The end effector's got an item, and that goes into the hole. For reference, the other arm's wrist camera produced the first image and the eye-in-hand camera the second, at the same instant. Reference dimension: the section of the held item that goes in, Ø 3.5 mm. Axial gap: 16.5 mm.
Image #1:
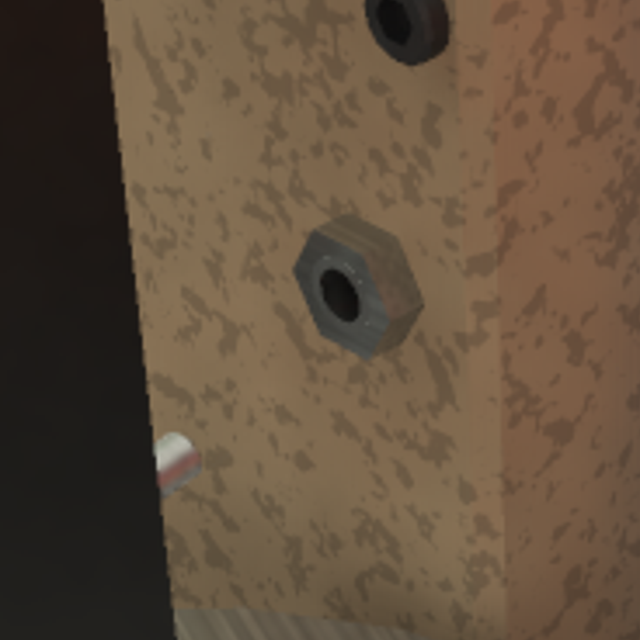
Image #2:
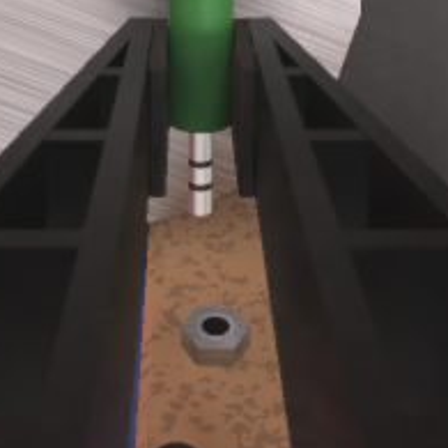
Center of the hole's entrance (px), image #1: (340, 295)
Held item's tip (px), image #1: (190, 449)
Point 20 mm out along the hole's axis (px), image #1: (121, 404)
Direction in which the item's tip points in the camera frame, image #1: [0.63, -0.56, 0.53]
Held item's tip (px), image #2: (200, 213)
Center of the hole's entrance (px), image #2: (215, 326)
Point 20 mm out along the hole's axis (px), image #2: (218, 209)
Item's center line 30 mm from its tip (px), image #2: (200, 13)
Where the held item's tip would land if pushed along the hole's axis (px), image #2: (198, 306)
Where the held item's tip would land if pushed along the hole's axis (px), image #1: (367, 358)
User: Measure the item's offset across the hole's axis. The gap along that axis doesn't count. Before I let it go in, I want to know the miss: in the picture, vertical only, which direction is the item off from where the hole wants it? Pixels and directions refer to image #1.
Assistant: Down
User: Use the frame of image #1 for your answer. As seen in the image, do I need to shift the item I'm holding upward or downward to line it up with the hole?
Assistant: upward
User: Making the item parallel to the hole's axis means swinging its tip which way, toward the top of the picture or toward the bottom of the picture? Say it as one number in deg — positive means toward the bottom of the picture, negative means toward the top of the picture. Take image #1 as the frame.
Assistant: 7.2
